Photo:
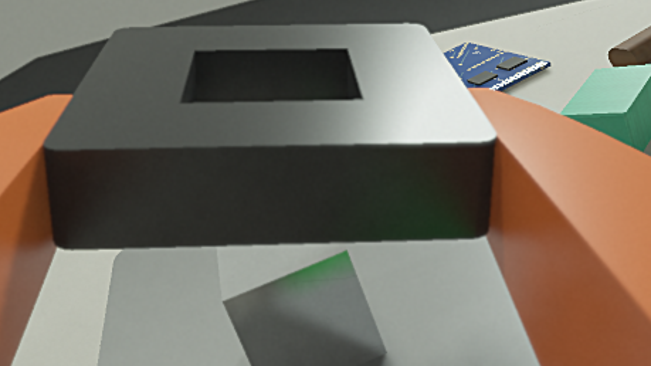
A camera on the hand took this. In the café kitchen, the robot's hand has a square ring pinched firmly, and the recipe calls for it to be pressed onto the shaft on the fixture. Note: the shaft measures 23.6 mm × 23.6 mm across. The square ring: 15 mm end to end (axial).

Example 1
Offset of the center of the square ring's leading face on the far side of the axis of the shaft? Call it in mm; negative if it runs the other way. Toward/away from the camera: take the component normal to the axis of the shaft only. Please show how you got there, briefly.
Leading end at (273, 156), shaft at (277, 246)
Gap along the axis ≈ 19.8 mm
Pushed straight on, it lands at (311, 251)
Its miss has a component of 18.8 px to the near side
Scale that way ≈ 2.46 px/mm
Offset = 18.8 / 2.46 = 7.6 mm
Answer: -7.6

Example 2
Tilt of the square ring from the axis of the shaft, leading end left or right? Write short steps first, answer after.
Leading end at (273, 156)
10 mm back along its center line: (272, 102)
If it were straight, that would be at (252, 105)
The difference has a component of 19.2 px right
At about 5.87 px/mm, that's 19.2 / 5.87 = 3.3 mm
Its rear end leans asin(3.3 / 10) = 19° that way, so its leading end points left
Answer: Left

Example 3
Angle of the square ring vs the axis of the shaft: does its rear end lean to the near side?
Yes

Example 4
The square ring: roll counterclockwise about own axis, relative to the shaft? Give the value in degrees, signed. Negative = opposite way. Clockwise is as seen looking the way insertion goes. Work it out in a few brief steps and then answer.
Across its leading end, its midline runs from (92, 160) to (449, 152)
Matched to the shaft, that would run from (89, 168) to (444, 144)
So it's rolled about 7° clockwise
Answer: -7

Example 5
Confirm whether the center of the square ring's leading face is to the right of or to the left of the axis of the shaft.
Right

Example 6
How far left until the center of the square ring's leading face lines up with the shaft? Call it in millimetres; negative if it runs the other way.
5.5

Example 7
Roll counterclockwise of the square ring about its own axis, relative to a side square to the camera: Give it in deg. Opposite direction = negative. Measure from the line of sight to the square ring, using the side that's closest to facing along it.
0
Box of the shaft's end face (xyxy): [216, 198, 347, 301]
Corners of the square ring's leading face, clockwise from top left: (121, 98), (419, 93), (494, 240), (48, 252)
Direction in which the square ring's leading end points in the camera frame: [0.00, 0.95, 0.31]
